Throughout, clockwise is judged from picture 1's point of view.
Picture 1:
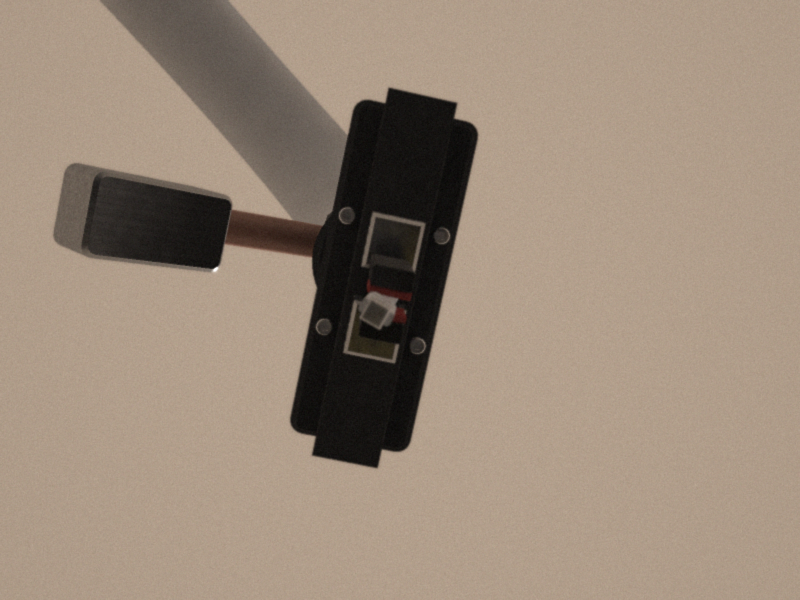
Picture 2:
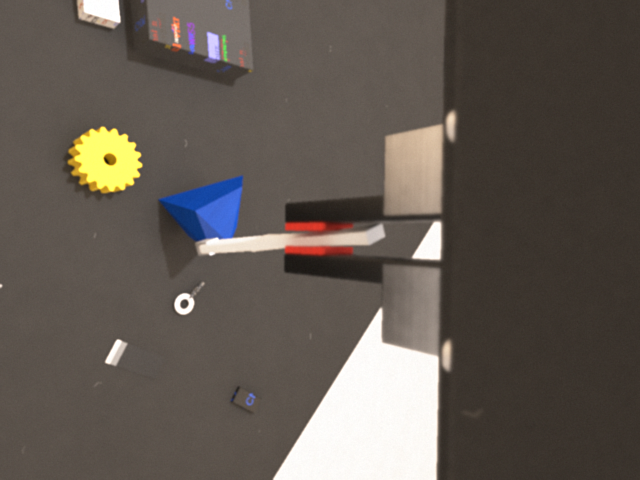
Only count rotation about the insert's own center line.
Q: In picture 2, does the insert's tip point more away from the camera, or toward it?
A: Away
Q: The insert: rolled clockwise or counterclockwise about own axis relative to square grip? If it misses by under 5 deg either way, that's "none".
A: Clockwise
